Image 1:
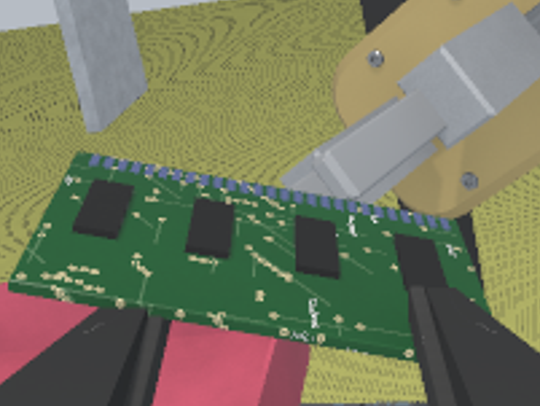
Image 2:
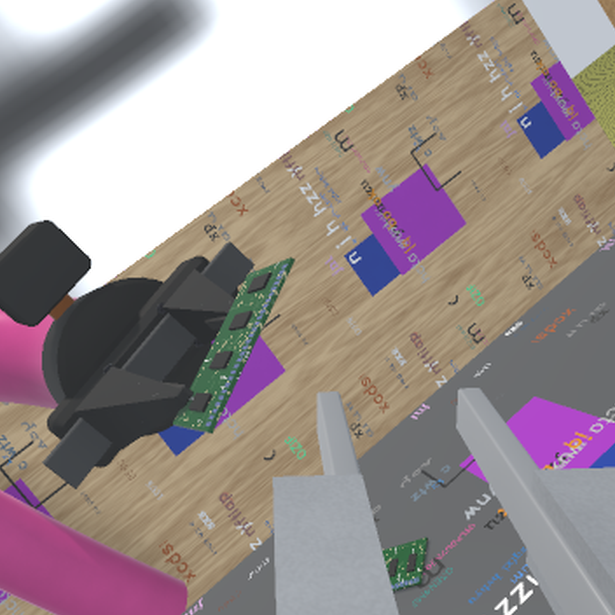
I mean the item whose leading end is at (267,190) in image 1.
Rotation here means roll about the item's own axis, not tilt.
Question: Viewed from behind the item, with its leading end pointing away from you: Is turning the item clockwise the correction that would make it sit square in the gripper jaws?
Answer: no
